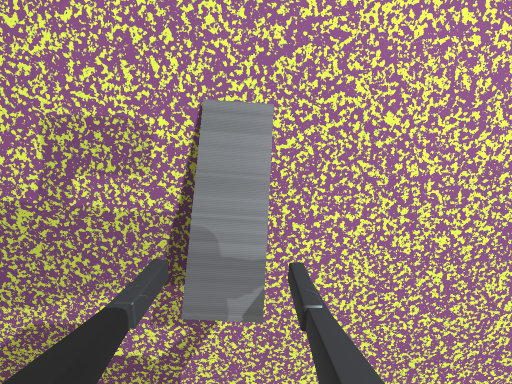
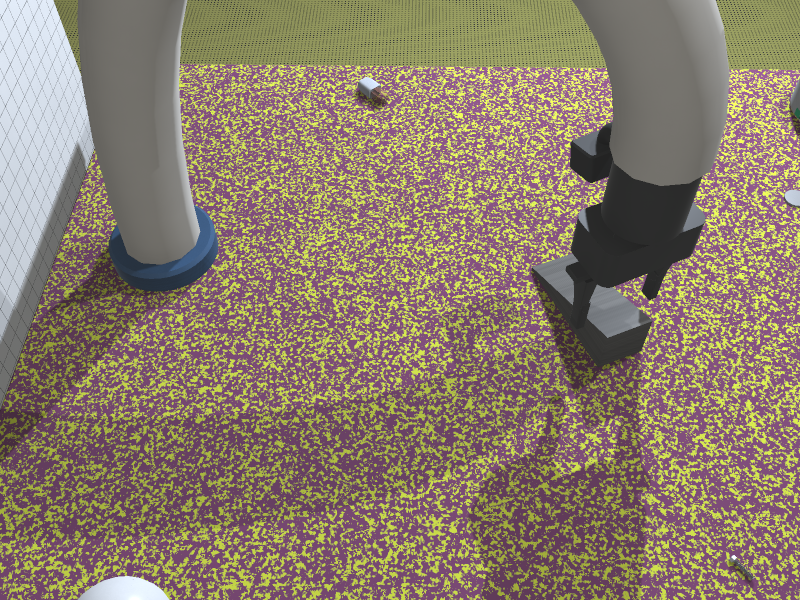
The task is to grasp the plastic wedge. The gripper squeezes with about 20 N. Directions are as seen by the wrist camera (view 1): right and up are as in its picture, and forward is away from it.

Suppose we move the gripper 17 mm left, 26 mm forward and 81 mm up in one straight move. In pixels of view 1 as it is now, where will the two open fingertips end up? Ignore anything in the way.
(158, 120) and (253, 124)

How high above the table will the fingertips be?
-6 mm

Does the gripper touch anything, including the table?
Yes

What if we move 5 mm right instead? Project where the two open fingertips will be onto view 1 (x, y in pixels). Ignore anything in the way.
(178, 269) and (297, 271)

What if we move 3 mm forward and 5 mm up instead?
(170, 257) and (287, 260)
